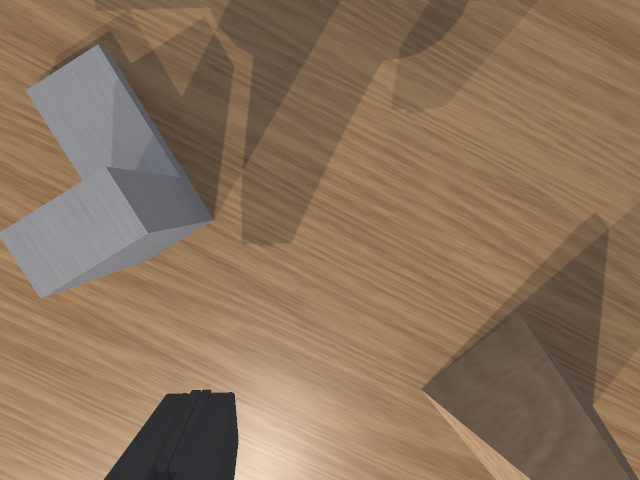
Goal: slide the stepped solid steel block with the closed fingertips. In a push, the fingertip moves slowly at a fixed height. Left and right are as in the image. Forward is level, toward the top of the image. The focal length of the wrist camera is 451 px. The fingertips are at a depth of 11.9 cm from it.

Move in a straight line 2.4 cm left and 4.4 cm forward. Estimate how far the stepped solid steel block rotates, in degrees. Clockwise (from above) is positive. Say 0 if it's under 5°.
0

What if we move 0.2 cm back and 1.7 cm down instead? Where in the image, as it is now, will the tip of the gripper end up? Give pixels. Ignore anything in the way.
(218, 392)

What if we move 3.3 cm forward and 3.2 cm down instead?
(227, 269)
